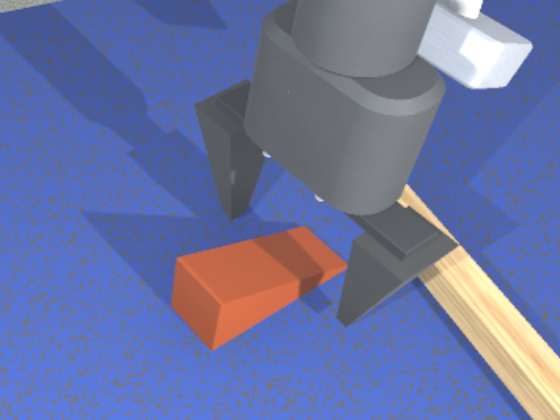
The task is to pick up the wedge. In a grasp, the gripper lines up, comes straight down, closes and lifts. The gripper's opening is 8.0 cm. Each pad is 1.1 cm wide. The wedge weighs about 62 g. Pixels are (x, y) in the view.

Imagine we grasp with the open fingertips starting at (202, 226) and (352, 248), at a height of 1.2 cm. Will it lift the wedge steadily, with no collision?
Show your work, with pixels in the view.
Way in: clear.
The fingers overlap it by 0.5 cm from their tips.
They meet a corner or a slope.
That's too steep for friction to hold.
Answer: No
